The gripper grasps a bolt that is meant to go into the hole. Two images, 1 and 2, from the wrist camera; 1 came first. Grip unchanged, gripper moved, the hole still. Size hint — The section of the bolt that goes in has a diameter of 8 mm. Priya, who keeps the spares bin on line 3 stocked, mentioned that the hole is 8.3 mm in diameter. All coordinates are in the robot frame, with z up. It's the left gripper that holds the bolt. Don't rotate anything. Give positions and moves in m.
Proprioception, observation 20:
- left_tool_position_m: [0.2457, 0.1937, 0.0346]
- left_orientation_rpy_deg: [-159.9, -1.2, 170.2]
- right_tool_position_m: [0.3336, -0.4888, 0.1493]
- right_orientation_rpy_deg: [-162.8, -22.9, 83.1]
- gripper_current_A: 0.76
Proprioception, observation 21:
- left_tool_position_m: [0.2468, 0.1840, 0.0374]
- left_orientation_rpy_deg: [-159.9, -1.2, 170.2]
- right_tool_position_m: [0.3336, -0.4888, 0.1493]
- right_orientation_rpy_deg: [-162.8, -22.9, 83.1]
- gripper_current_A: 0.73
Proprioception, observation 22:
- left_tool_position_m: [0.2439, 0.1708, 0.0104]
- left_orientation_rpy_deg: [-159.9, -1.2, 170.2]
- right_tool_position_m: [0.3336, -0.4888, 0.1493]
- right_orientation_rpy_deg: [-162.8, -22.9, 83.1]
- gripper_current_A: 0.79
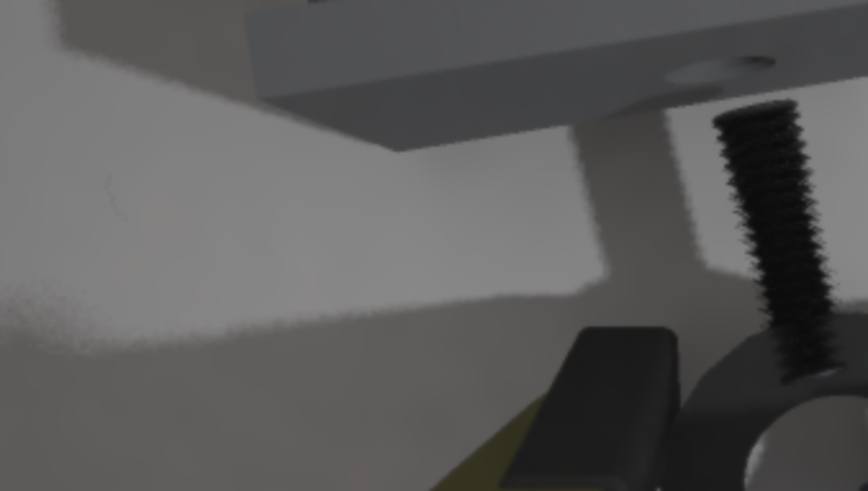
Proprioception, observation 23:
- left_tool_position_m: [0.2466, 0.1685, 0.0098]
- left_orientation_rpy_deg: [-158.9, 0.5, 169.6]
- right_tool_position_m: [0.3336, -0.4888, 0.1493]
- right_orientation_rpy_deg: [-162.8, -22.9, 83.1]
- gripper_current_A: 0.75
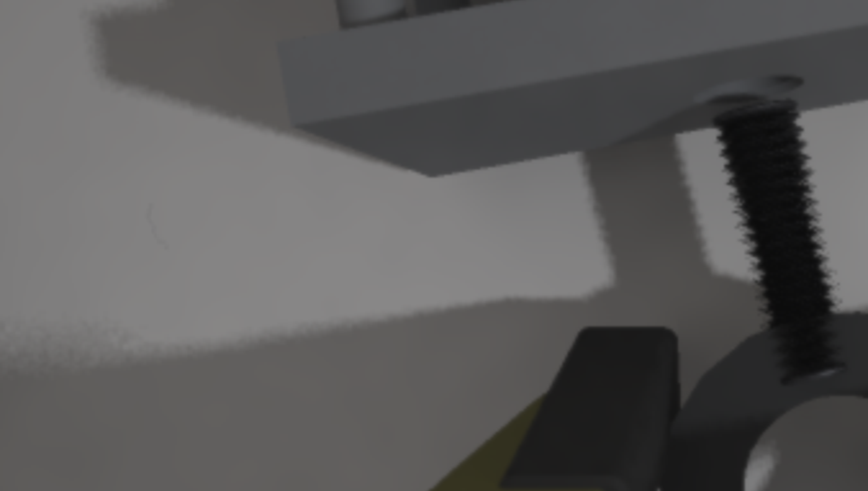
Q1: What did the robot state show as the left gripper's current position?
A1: [0.2466, 0.1685, 0.0098]
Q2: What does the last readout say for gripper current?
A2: 0.75 A
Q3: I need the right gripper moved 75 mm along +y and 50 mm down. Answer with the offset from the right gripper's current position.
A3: [0.0000, 0.0750, -0.0500]
